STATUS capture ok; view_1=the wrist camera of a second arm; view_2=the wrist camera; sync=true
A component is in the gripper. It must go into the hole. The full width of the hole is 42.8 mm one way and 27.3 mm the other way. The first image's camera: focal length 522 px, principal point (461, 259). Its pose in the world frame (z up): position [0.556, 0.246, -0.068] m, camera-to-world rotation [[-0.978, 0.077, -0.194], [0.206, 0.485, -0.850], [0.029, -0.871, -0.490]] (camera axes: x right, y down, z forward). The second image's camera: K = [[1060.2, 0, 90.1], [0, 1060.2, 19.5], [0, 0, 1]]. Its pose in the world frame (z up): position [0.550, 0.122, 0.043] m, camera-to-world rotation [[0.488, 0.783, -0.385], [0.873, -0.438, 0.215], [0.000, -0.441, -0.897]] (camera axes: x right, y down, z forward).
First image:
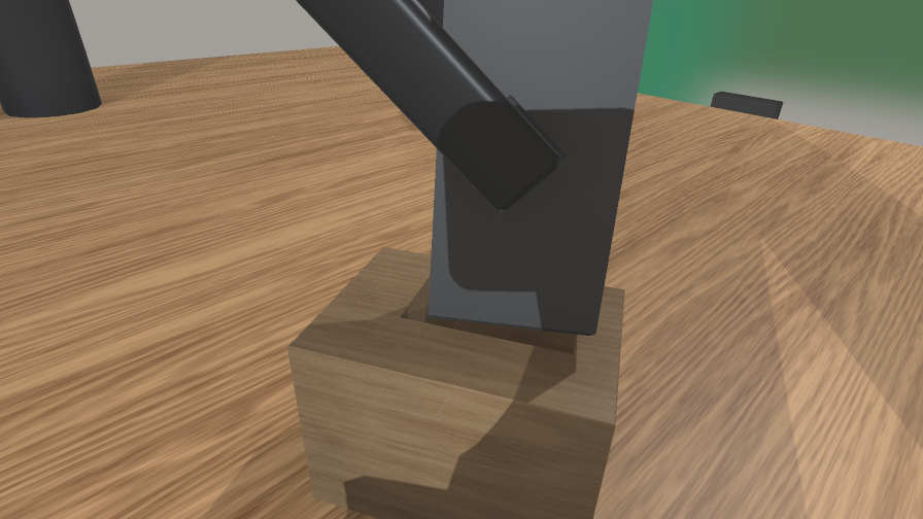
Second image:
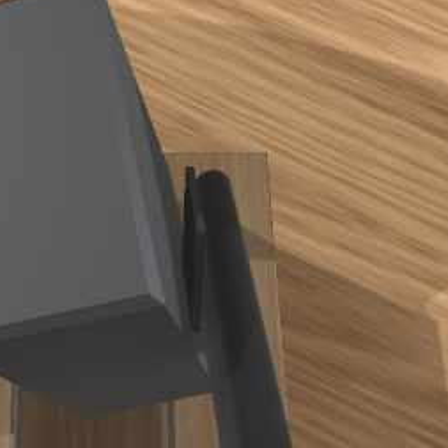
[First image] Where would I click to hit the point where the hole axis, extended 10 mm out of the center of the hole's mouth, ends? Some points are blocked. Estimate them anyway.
(498, 271)
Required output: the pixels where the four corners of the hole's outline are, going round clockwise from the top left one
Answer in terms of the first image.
(436, 265), (584, 292), (572, 354), (399, 317)
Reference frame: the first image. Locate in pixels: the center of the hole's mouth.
(496, 304)
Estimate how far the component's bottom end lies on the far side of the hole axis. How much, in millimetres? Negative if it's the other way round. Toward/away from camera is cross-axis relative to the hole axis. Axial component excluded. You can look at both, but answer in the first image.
-7.4
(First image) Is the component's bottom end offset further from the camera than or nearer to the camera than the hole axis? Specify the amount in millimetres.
7.4 mm nearer
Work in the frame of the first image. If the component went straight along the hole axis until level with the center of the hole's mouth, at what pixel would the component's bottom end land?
(510, 322)
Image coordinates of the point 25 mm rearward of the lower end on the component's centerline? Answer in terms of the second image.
(107, 259)
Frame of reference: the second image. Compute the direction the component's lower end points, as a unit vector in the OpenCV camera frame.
[0.18, 0.42, 0.89]
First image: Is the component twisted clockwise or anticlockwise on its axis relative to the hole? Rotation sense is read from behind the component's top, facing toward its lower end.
anticlockwise
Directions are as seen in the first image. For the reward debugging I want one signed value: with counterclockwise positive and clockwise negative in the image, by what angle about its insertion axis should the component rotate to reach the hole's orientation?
-10°
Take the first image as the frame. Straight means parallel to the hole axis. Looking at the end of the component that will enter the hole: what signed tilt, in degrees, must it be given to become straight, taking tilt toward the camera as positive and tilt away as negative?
-10°
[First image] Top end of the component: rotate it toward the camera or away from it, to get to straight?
Toward
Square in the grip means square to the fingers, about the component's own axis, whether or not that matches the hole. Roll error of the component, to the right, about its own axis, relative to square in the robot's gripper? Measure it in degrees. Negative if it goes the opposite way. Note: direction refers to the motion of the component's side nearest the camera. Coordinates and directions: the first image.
10
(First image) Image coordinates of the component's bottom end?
(511, 308)
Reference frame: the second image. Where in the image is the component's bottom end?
(130, 291)
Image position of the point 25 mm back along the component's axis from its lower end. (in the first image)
(522, 209)
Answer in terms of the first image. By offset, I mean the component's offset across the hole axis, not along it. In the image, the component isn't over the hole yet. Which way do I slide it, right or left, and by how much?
Left, 3.9 mm
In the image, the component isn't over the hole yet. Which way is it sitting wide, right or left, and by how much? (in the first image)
Right, 3.9 mm
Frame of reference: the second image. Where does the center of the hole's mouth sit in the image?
(92, 327)
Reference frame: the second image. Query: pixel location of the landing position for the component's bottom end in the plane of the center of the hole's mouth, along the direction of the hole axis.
(130, 296)
